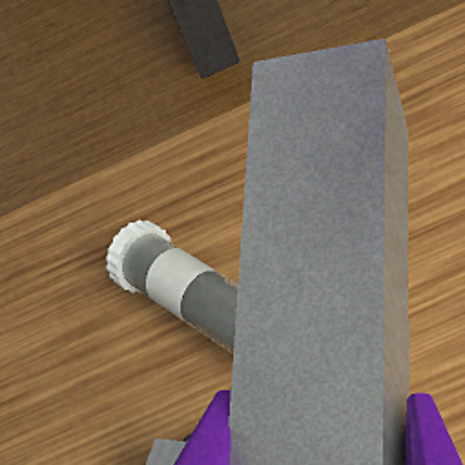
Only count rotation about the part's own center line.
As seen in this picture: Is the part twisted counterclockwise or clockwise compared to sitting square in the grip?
Counterclockwise
